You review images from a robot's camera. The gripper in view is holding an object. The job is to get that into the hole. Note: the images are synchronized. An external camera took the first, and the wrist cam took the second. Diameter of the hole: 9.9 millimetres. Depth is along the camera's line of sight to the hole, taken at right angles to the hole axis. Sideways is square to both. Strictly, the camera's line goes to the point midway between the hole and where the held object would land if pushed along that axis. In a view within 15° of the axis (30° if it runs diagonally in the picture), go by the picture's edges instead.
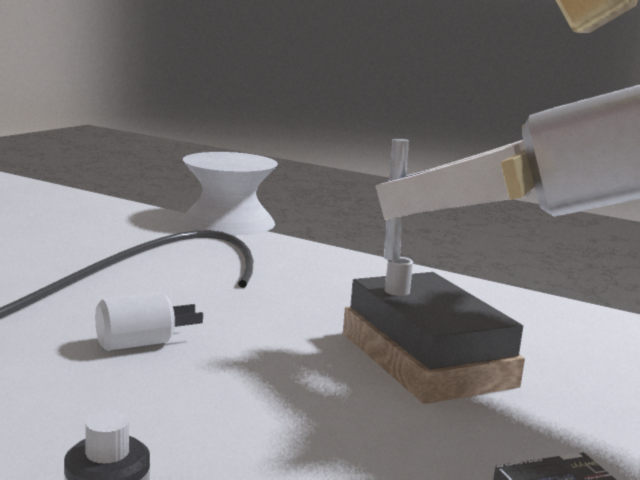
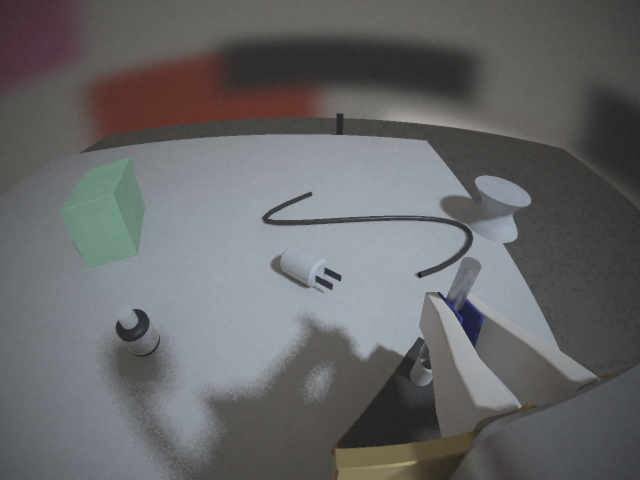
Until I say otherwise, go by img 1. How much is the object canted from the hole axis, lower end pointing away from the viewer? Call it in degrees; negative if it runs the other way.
-3
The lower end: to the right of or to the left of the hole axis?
left
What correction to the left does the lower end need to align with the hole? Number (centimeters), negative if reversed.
-0.48
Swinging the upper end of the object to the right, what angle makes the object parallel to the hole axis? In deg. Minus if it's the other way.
1
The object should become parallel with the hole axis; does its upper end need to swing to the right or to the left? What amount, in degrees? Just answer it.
right, 1°
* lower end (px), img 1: (391, 258)
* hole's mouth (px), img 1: (400, 260)
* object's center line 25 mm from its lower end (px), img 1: (395, 213)
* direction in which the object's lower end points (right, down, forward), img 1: [-0.05, 0.97, 0.24]
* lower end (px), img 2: (427, 353)
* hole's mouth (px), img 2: (430, 361)
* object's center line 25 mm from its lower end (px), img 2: (442, 325)
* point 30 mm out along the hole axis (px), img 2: (448, 329)
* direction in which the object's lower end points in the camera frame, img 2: [-0.03, 0.83, 0.56]
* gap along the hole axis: 0.04 cm
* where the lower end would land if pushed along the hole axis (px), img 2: (426, 353)
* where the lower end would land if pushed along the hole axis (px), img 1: (391, 259)
